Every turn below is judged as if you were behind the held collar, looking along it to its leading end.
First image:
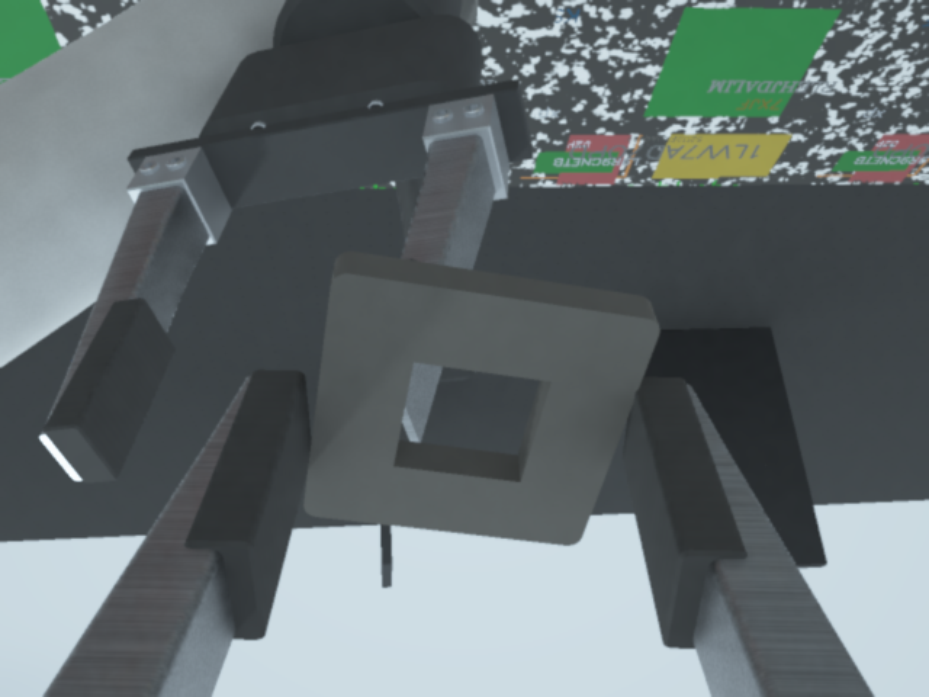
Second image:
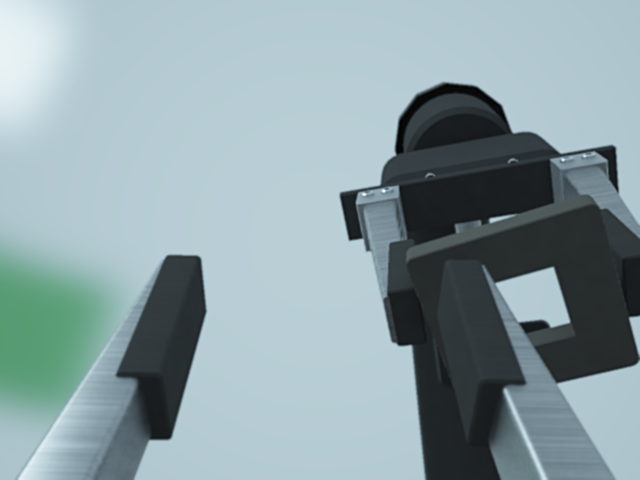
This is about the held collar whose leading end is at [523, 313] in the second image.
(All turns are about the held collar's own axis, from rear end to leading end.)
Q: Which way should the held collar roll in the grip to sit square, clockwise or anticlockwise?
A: Anticlockwise
